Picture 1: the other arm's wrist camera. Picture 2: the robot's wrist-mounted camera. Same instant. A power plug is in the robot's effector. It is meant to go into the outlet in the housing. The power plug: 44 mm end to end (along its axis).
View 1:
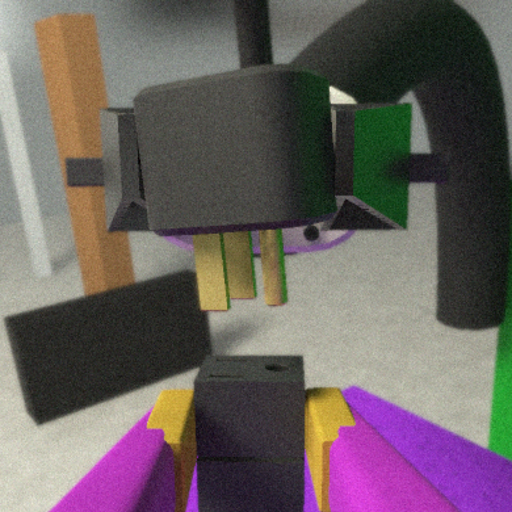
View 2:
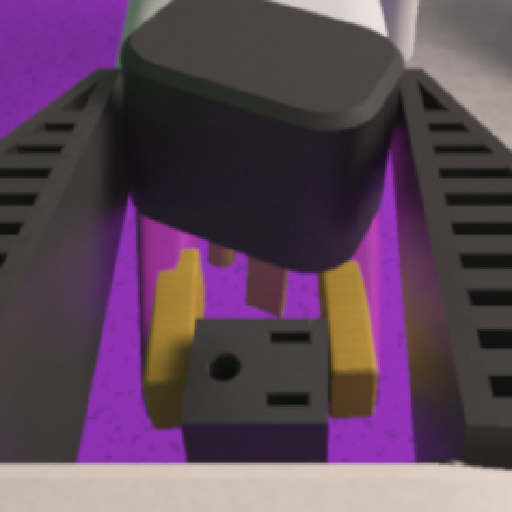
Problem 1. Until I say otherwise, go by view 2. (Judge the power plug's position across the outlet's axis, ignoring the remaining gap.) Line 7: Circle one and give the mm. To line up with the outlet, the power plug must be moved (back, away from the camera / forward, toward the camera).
Forward, toward the camera, 7 mm
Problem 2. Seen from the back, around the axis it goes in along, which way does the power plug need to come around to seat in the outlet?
Counterclockwise
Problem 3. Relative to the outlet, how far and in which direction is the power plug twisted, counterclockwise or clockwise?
It's twisted 22° clockwise.
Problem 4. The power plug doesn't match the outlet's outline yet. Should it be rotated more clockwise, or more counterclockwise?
It should be rotated more counterclockwise.
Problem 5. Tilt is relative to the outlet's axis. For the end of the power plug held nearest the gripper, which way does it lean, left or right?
right
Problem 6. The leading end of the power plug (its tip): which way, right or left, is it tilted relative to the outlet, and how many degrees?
Left, 5°
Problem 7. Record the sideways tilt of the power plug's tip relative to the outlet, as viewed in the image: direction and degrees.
Left, 5°
